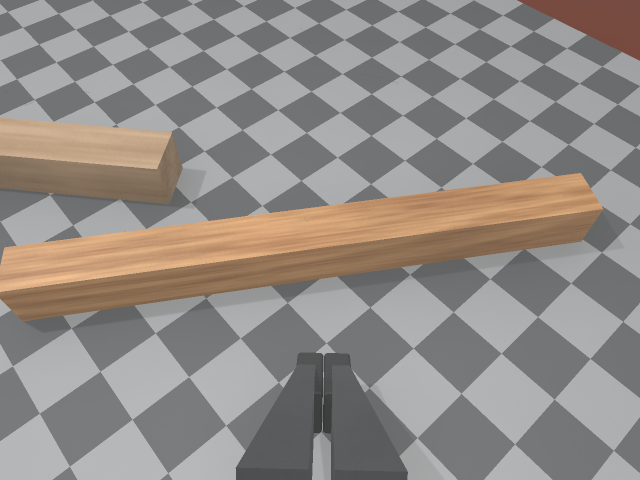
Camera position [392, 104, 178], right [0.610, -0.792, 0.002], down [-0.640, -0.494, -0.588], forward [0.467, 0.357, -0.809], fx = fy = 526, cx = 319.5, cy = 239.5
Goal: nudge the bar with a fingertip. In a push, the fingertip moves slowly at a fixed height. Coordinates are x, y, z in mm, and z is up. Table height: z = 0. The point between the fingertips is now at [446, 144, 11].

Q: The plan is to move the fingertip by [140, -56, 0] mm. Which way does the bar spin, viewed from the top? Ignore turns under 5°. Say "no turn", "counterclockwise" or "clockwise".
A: no turn
